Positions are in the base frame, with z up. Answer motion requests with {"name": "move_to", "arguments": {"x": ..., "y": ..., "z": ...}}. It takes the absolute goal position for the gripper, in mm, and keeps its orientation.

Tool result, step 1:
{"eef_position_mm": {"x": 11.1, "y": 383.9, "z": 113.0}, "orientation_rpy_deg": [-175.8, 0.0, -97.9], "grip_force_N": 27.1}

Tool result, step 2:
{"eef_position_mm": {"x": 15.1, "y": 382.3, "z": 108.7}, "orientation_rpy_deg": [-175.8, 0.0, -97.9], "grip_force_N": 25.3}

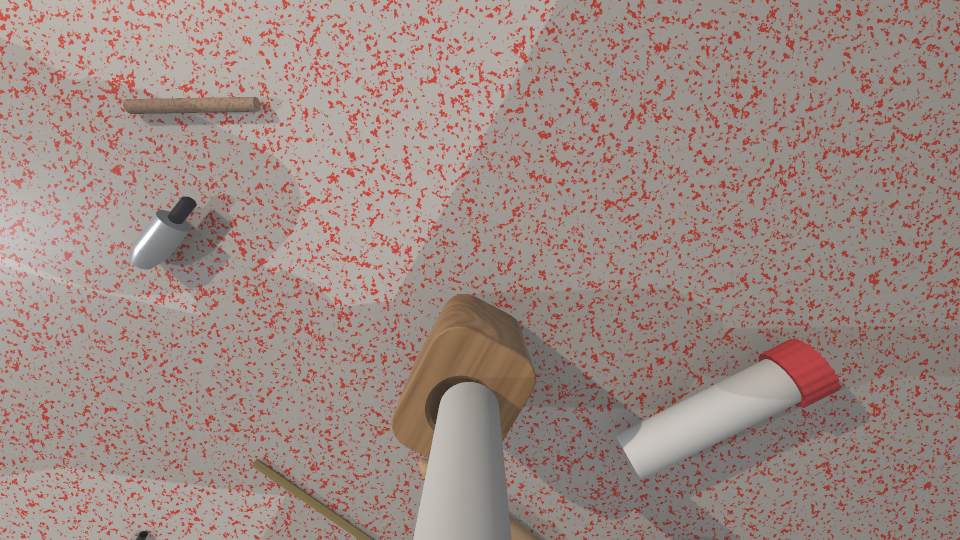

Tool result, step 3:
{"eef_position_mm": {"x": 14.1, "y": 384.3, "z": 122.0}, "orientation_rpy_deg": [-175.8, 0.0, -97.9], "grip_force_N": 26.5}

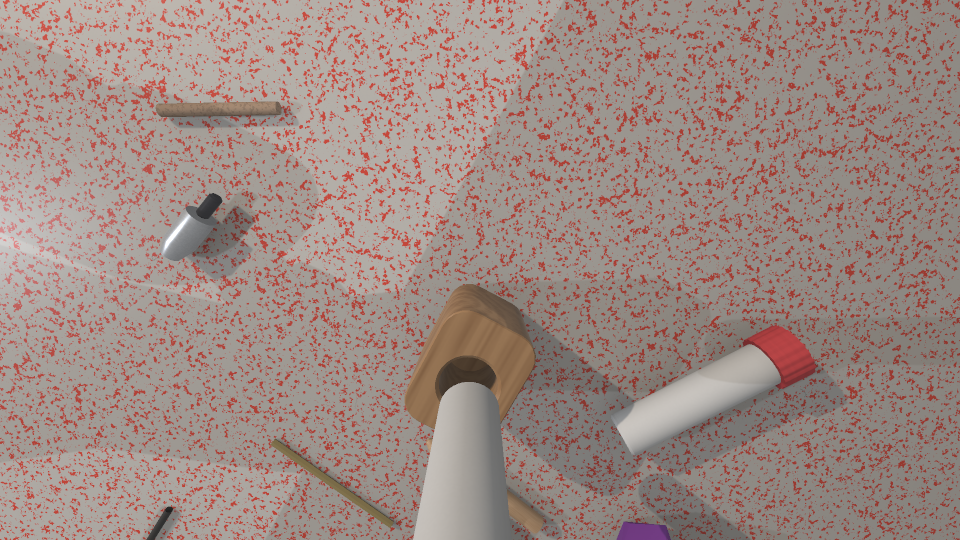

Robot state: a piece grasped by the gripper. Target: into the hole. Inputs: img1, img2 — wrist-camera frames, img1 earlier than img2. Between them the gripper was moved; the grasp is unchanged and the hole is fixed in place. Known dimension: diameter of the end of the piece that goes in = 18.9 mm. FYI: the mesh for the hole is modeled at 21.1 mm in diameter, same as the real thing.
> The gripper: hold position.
{"name": "move_to", "arguments": {"x": 14.1, "y": 384.3, "z": 122.0}}

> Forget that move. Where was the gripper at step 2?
{"x": 15.1, "y": 382.3, "z": 108.7}
